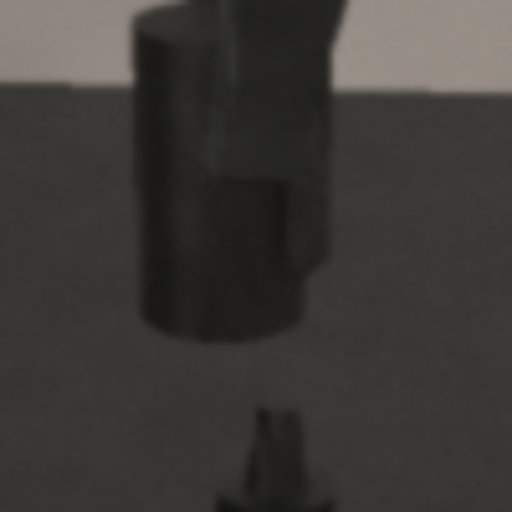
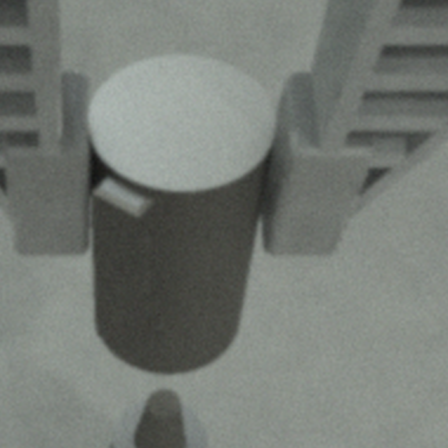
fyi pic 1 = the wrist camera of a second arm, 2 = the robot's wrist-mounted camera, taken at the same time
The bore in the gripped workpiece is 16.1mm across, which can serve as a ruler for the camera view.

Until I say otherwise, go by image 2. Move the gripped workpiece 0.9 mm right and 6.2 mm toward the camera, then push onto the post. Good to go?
Yes. It's already straight, so go ahead.
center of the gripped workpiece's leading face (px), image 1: (222, 309)
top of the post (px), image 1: (278, 402)
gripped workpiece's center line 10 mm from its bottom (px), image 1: (221, 222)
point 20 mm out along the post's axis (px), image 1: (281, 232)
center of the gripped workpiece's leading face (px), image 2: (166, 314)
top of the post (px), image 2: (164, 403)
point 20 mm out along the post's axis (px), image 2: (174, 317)
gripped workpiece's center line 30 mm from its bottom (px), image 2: (180, 136)
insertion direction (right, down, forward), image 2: [0.00, 0.46, 0.89]
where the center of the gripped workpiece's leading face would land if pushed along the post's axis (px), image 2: (161, 363)
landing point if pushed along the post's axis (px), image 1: (222, 405)
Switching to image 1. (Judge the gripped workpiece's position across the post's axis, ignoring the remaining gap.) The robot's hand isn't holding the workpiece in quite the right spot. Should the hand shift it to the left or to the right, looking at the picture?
It should shift it to the right.
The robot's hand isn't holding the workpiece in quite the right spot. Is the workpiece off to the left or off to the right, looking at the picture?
It's off to the left.
